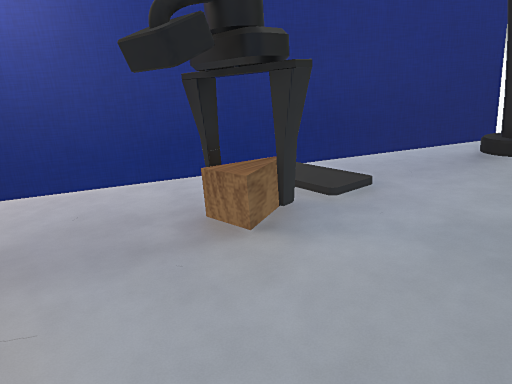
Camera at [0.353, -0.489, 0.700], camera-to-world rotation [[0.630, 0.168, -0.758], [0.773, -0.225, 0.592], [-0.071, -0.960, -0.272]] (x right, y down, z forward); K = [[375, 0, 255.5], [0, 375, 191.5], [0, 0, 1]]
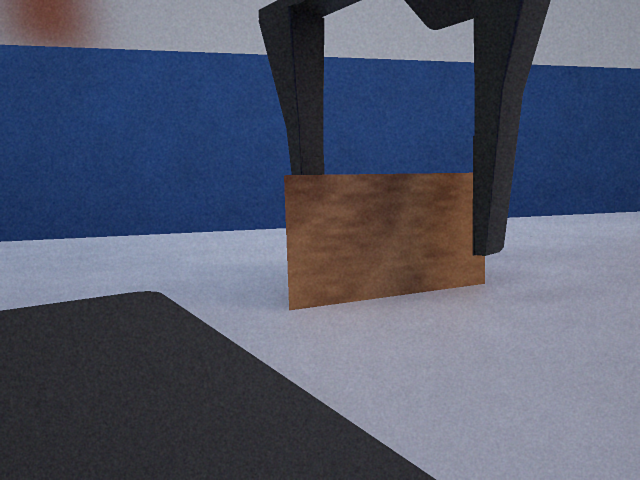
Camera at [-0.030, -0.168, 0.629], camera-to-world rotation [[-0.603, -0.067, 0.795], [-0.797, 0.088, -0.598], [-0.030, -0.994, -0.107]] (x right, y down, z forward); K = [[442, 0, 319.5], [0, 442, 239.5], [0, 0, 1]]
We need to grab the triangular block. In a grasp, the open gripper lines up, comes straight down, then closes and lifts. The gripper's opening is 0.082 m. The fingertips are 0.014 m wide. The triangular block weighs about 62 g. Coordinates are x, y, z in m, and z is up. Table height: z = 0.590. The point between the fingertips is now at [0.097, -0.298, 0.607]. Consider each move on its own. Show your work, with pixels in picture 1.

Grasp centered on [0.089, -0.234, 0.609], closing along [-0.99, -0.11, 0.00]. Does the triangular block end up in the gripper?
Open fingertips: [263, 173] and [327, 183]
Their height above the table: 0.019 m
Way in: clear.
Between the pads: nothing. They close 0.005 m to the side of it.
Answer: No.

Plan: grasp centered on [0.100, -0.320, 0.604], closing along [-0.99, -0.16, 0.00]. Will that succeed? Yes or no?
Open fingertips: [199, 198] and [267, 213]
Their height above the table: 0.014 m
Way in: clear.
The fingers overlap it by 0.030 m from their tips.
Width at the pads: 0.057 m
Once gripped, the pads press on it head-on.
Weight: about 62 g
Center of mass: [247, 190], 0.024 m horizontally from the middle of where it's gripped
The pads can hold that.
Answer: Yes

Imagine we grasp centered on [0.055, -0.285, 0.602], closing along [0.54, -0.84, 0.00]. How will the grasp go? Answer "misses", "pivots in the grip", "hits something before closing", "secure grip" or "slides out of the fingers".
Open fingertips: [216, 203] and [246, 180]
Their height above the table: 0.012 m
Way in: a finger hits the triangular block at [219, 167].
Answer: hits something before closing

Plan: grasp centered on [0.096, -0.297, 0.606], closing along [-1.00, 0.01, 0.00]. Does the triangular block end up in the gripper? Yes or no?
Open fingertips: [222, 188] and [279, 205]
Their height above the table: 0.016 m
Way in: clear.
The fingers overlap it by 0.029 m from their tips.
Width at the pads: 0.042 m
Once gripped, the pads press on it about 20° from head-on.
Weight: about 62 g
Center of mass: [247, 190], 0.002 m horizontally from the middle of where it's gripped
The pads can hold that.
Answer: Yes

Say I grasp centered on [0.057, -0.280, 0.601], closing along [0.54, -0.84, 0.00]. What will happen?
Open fingertips: [222, 203] and [251, 180]
Their height above the table: 0.011 m
Way in: a finger hits the triangular block at [225, 166].
Answer: A finger hits the triangular block on the way in.

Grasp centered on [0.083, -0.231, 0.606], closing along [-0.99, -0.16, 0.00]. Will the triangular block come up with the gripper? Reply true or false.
Open fingertips: [261, 174] and [326, 183]
Their height above the table: 0.016 m
Way in: clear.
Between the pads: nothing. They close 0.010 m to the side of it.
Answer: false

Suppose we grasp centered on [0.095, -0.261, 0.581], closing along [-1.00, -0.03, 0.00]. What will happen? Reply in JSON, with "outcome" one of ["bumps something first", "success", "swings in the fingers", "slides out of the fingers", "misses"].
Open fingertips: [251, 204] and [311, 222]
Their height above the table: -0.009 m
Way in: a finger hits the table at [246, 198].
Answer: {"outcome": "bumps something first"}
